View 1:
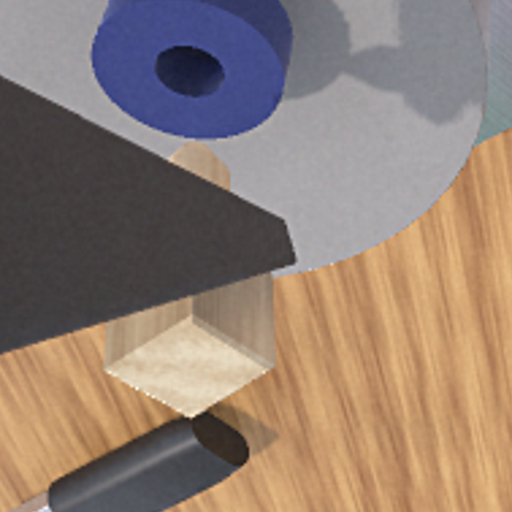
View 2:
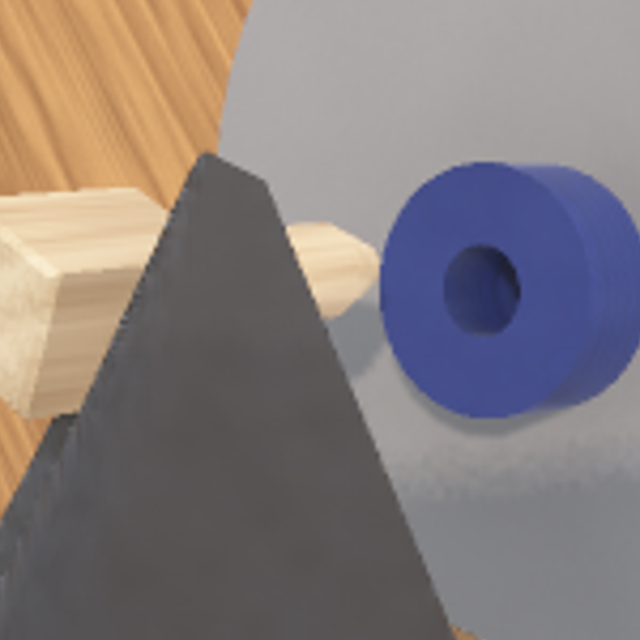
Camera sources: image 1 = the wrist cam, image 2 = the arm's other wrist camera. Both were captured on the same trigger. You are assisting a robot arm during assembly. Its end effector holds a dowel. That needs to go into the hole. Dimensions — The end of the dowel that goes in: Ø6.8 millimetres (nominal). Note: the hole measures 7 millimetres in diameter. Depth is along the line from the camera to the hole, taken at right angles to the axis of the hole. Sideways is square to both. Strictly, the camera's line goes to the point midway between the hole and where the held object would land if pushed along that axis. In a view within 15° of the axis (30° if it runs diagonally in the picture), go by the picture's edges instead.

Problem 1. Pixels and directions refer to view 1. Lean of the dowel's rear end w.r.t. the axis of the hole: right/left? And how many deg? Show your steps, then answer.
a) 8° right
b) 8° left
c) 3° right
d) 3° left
Tip at (195, 152)
30 mm back along its center line: (192, 353)
If it were straight, that would be at (139, 354)
The difference has a component of 50.3 px right
At about 12.0 px/mm, that's 50.3 / 12.0 = 4.2 mm
Its rear end leans asin(4.2 / 30) = 8° that way, so its tip points left
Final answer: a
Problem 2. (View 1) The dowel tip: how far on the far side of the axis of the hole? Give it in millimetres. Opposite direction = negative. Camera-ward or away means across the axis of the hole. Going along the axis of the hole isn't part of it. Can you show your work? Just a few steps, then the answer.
View 1: tip at (195, 152), hole at (189, 71)
View 2: tip at (365, 265), hole at (481, 290)
Let g be the gap along the axis, d the offset away from view 1's camera, and s the offset to the right in view 1
s ≈ 2.7 mm
In view 1 it looks 8.3 mm out along the axis: 0.61 g + 0.79 d - 0.01 s = 8.3
In view 2 it looks -2.3 mm across the axis (down is positive): -1.0 d + 0.07 s = -2.3
Solving: g = 10.4 mm, d = 2.5 mm
Final answer: +2.5
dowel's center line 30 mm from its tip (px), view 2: (23, 305)
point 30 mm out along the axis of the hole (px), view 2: (215, 307)
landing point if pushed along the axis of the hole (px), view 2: (448, 262)
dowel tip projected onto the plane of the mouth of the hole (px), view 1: (210, 95)
